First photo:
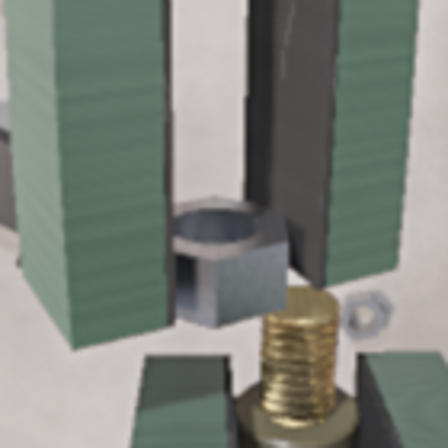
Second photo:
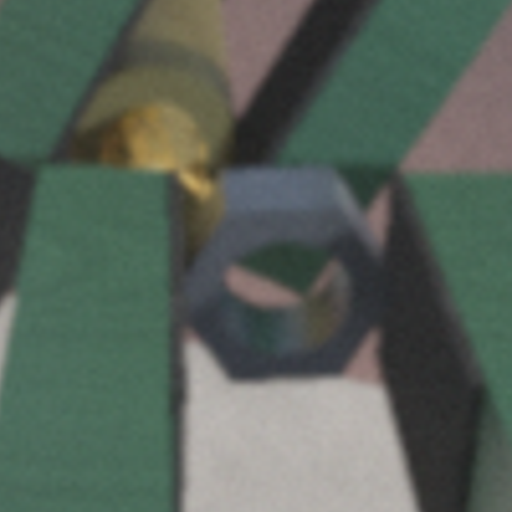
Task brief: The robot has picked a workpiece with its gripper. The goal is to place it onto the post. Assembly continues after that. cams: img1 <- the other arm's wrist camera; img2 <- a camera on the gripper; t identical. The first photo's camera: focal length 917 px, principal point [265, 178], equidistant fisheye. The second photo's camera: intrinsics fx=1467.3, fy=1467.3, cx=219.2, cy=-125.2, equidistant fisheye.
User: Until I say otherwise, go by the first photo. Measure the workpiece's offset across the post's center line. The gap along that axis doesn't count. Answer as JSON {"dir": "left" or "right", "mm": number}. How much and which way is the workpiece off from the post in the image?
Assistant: {"dir": "left", "mm": 12.4}
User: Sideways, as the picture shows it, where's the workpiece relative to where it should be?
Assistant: Too far left
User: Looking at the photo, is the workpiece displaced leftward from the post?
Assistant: Yes
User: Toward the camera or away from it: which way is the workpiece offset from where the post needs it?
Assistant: Toward
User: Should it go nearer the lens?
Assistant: No
